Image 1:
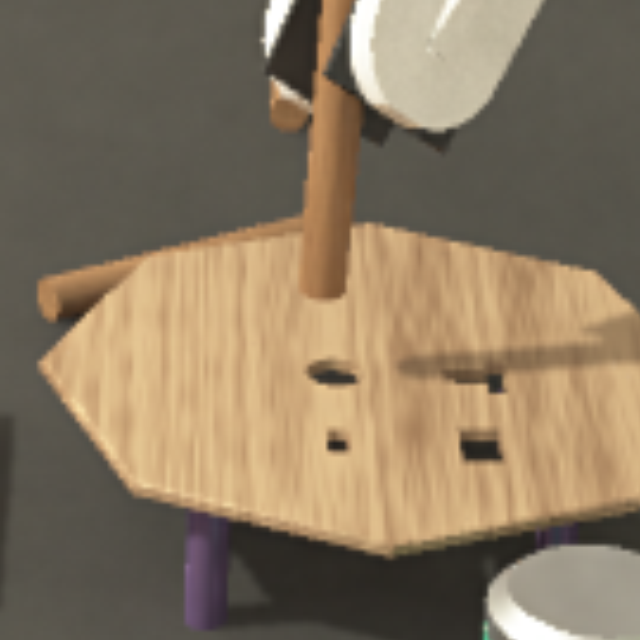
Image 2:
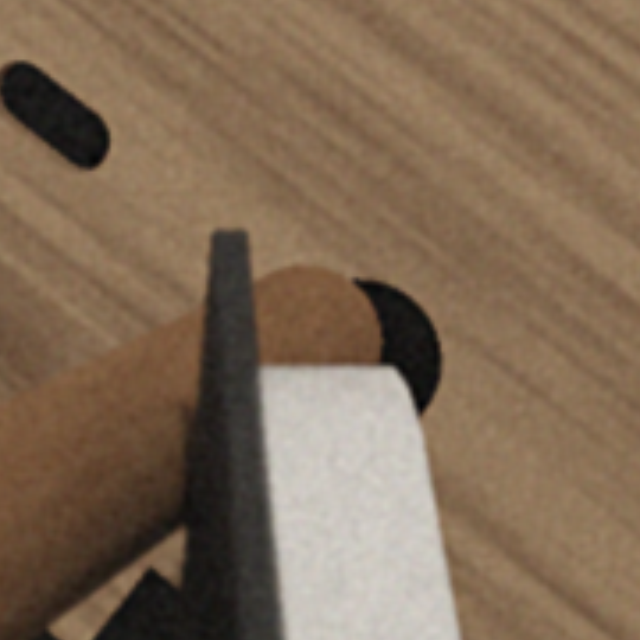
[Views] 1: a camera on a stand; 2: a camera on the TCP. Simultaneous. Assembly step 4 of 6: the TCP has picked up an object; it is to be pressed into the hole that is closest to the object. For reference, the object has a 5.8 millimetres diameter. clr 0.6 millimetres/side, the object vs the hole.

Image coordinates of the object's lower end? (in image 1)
[321, 288]
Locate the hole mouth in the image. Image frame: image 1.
[335, 372]
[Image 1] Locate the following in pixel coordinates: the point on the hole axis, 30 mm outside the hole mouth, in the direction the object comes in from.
[348, 146]
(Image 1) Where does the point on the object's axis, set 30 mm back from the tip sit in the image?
[342, 61]
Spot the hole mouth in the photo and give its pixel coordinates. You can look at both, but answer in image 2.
[358, 360]
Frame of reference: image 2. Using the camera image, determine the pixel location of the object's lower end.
[305, 340]
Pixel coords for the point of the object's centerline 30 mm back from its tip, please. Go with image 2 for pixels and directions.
[29, 507]
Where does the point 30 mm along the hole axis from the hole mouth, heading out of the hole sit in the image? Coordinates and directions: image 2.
[188, 514]
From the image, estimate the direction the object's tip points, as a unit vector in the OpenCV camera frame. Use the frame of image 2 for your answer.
[0.37, -0.19, 0.91]
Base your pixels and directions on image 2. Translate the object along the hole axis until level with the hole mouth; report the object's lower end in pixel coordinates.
[362, 297]
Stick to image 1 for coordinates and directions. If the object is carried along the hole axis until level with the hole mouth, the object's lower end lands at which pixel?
[317, 377]
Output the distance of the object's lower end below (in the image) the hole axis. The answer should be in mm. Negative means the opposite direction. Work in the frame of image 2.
-2.7
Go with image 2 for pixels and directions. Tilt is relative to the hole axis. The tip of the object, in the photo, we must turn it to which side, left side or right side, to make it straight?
left
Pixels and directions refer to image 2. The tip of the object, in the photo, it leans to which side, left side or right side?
right
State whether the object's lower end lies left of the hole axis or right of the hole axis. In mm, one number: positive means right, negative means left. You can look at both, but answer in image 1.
-2.2
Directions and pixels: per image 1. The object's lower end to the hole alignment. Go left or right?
Right
